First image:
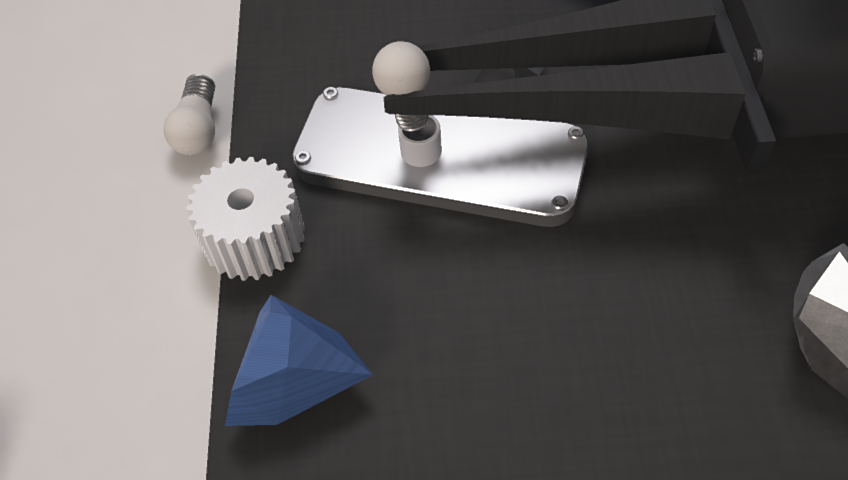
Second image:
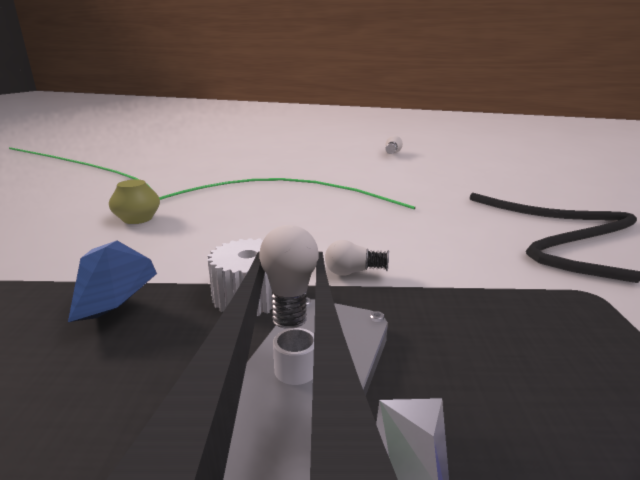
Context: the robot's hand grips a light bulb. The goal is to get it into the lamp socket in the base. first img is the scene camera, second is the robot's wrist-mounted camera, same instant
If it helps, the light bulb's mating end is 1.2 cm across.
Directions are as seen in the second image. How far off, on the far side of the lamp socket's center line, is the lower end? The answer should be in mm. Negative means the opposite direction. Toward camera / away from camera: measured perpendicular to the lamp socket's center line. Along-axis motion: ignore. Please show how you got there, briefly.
The second image: lower end at (289, 320), lamp socket at (295, 340)
The first image: lower end at (412, 119), lamp socket at (419, 127)
Let g be the gap along the axis, d the offset away from the second image's camera, and s the offset to the right in the second image
s ≈ -1.8 mm
In the second image it looks 6.7 mm out along the axis: 0.8 g + 0.6 d = 6.7
In the first image it looks -2.0 mm across the axis (right is positive): -1.0 d - 0.09 s = -2.0
Solving: g = 6.8 mm, d = 2.2 mm
Answer: 2.2

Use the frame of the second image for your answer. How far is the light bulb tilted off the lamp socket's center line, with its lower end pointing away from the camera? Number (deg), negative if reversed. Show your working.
If it were straight, the light bulb would be seen about 56° from end-on
It's seen about 61° from end-on
Its tail end leans 61 - 56 = 5° away from the camera, so its lower end points towards the camera
Answer: -5

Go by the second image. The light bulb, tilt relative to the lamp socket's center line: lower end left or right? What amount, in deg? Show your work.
Lower end at (289, 320)
30 mm back along its center line: (289, 238)
If it were straight, that would be at (287, 241)
The difference has a component of 2.0 px right
At about 3.12 px/mm, that's 2.0 / 3.12 = 0.6 mm
Its tail end leans asin(0.6 / 30) = 1° that way, so its lower end points left
Answer: Left, 1°
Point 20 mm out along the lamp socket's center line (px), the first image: (415, 89)
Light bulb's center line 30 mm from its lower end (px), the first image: (398, 59)
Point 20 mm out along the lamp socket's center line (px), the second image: (294, 290)
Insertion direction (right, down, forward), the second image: [0.00, 0.91, 0.42]
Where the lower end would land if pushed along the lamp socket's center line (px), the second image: (290, 336)
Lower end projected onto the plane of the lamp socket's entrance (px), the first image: (414, 132)

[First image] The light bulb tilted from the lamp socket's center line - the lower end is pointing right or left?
Right

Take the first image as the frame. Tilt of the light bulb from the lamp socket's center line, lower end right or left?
Right
